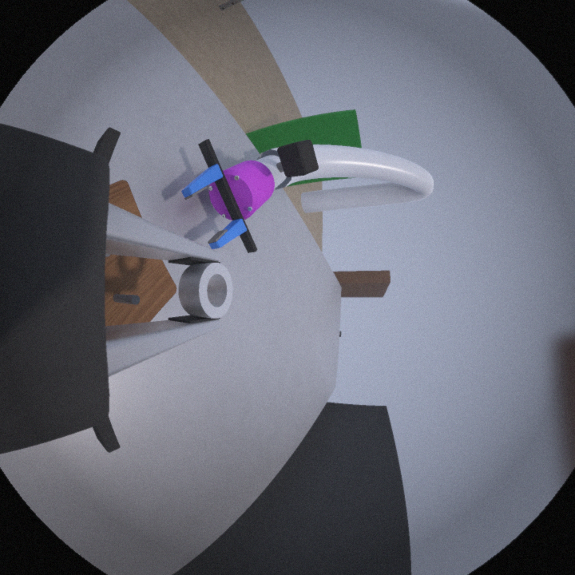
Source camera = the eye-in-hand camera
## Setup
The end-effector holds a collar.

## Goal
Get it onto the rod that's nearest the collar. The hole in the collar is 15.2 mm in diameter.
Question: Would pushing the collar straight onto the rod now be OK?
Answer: Not yet. Swing the collar's rear end 2° to the near side, pivoting on its leading end. Move the collar 6 mm toward the bottom of the picture and 8 mm to the near side. Then push it straight on.
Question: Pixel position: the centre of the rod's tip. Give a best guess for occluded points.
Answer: [135, 299]
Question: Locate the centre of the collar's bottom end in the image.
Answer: [196, 290]
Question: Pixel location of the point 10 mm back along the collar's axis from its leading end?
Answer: [212, 290]
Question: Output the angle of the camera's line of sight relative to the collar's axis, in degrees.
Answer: 47°
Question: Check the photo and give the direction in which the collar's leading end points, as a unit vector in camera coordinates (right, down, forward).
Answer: [-0.95, -0.01, 0.32]
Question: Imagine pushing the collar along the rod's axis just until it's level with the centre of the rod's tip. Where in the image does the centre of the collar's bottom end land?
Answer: [146, 290]
